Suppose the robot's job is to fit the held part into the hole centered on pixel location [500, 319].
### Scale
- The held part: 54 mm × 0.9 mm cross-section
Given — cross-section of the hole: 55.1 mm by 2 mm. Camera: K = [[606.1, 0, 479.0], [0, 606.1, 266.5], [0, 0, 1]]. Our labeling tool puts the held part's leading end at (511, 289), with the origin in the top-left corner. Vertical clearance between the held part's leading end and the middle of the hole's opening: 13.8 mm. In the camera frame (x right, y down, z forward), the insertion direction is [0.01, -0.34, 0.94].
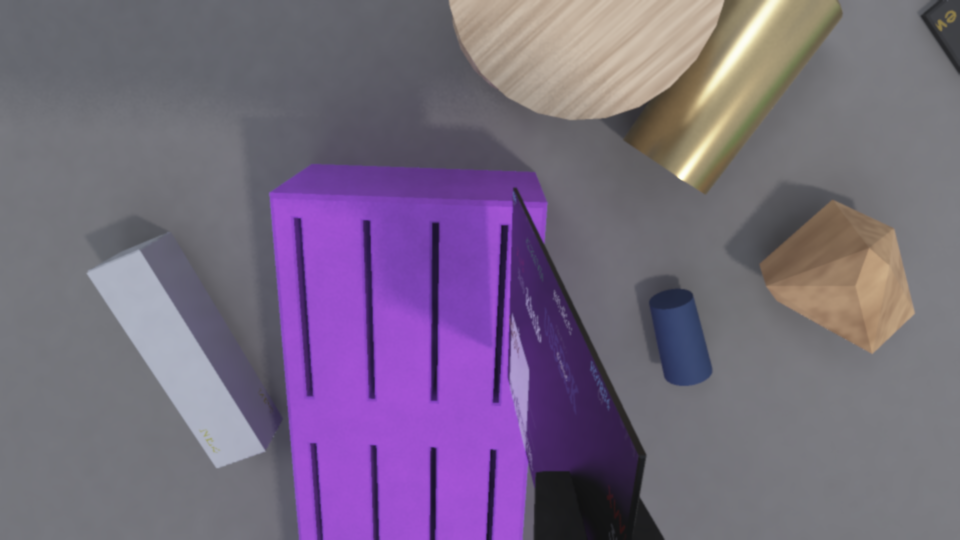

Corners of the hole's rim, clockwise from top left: (501, 226), (508, 227), (499, 403), (492, 402)
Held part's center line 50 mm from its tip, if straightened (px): (523, 397)
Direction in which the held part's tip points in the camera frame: [-0.11, -0.45, 0.89]
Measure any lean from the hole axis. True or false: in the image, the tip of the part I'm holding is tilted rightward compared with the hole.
False
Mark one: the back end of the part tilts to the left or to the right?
right
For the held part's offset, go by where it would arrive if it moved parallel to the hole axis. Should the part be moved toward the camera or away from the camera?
away from the camera
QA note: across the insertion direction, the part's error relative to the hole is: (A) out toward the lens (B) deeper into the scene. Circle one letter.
A
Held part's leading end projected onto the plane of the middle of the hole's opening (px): (509, 270)
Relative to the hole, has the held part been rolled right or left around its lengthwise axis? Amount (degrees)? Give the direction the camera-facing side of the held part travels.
Left, 2 degrees
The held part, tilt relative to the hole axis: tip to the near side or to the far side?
Near side
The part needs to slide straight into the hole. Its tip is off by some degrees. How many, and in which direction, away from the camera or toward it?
7 degrees, toward the camera.
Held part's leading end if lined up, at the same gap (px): (501, 342)
